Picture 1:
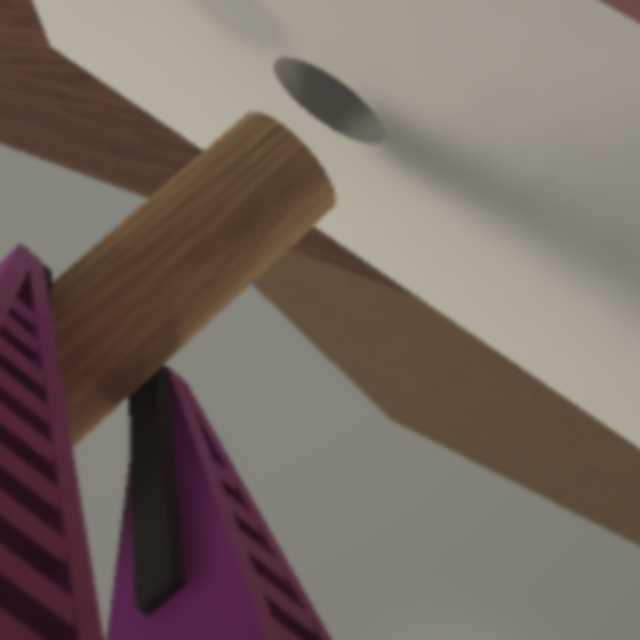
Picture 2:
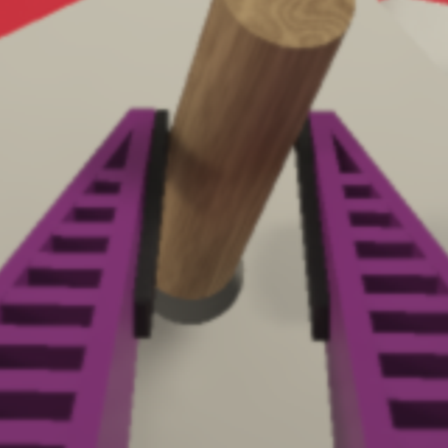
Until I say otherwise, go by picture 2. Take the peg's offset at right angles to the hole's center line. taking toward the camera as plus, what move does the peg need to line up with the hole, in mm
-0.7 mm
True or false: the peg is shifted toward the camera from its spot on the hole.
True
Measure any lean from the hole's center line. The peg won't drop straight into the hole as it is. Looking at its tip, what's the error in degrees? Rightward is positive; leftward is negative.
-11°
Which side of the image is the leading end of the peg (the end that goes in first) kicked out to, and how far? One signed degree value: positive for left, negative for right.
11°
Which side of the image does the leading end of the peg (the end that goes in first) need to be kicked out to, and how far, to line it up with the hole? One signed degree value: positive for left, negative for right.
-11°
